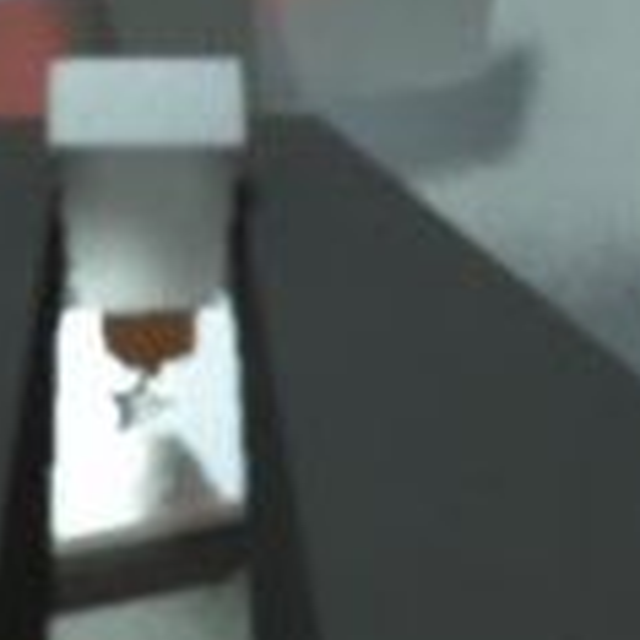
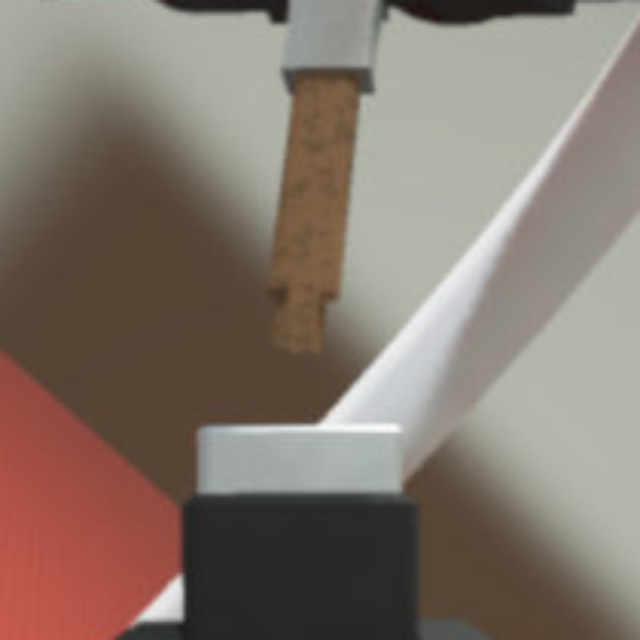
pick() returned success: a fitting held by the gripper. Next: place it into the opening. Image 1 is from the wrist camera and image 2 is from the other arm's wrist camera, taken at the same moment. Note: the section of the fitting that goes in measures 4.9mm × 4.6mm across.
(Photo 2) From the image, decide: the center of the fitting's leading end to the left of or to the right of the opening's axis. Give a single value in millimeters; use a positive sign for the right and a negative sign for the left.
-0.2
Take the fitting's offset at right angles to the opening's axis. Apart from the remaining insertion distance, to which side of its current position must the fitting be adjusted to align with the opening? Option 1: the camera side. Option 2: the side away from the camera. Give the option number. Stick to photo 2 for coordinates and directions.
2
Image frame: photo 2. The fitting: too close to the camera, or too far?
Too close
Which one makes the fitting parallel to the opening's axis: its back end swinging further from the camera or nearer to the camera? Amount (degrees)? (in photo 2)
nearer, 6.7 degrees
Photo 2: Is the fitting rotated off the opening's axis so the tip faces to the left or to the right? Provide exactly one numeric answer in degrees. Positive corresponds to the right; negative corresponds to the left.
-6.8
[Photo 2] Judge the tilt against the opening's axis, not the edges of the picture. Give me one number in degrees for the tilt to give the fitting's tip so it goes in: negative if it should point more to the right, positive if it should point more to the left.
-6.8°
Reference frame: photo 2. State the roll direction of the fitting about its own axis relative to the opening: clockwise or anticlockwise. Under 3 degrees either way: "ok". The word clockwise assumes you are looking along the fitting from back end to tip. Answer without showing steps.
clockwise
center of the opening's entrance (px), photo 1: [139, 407]
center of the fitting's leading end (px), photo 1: [148, 354]
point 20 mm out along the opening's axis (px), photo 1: [164, 324]
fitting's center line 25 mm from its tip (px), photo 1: [147, 282]
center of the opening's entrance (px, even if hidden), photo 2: [299, 443]
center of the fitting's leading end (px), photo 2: [297, 345]
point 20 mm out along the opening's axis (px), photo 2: [298, 233]
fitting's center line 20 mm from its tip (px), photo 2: [320, 144]
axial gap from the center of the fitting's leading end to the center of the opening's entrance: 9.0 mm
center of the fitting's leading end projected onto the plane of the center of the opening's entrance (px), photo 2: [297, 440]
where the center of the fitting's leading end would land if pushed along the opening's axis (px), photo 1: [138, 390]
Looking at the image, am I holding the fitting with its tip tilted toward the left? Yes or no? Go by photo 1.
No
